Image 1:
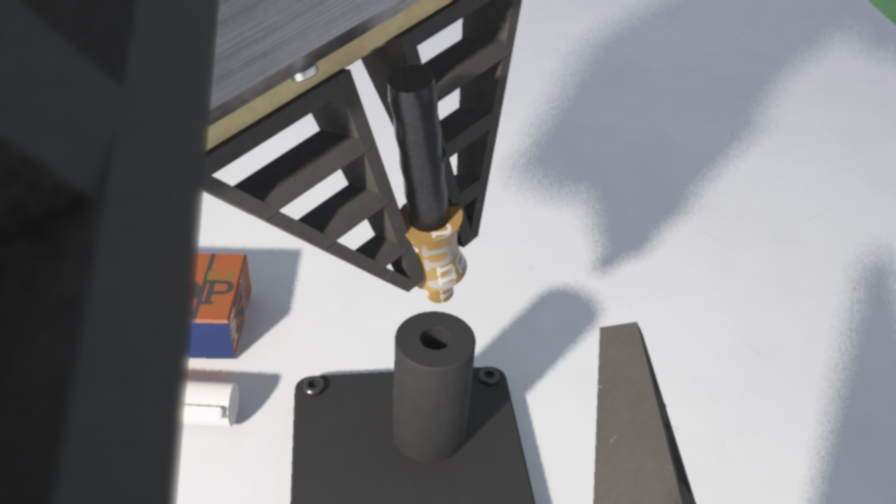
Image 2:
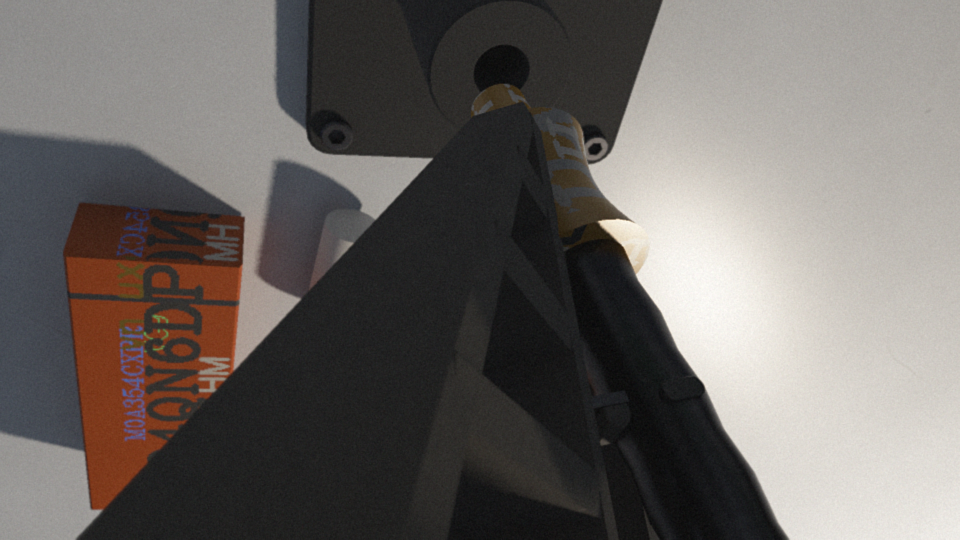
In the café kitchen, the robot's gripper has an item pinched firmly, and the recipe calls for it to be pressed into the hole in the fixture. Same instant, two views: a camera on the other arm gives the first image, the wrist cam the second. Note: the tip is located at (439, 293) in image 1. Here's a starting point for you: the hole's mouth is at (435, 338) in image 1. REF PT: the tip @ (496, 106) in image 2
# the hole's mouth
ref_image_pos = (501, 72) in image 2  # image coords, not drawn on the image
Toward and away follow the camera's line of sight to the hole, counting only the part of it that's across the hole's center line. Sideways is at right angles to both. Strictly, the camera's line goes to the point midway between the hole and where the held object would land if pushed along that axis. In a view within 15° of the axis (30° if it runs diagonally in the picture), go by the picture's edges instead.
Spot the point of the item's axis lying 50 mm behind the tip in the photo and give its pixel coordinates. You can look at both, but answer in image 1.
(417, 129)
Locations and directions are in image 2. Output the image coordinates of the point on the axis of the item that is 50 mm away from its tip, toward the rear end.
(702, 499)
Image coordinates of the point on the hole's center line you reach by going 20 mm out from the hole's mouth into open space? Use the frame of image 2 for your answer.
(542, 151)
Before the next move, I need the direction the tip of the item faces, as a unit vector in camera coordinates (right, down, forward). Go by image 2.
[-0.31, -0.75, 0.58]
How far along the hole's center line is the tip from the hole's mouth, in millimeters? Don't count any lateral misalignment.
11.6 mm
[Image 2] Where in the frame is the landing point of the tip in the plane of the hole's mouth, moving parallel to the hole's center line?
(476, 63)
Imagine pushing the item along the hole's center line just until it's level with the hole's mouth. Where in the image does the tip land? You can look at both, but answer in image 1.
(437, 327)
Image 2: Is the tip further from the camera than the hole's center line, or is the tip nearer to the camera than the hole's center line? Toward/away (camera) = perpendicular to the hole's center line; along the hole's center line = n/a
Nearer
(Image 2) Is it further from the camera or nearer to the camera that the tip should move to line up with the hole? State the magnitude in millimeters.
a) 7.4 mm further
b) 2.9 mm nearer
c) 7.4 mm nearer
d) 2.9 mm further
d
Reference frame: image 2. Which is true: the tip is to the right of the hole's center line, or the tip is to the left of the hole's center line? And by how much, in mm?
Left, 2.4 mm
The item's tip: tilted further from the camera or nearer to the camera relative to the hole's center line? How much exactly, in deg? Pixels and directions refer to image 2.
Nearer, 11°
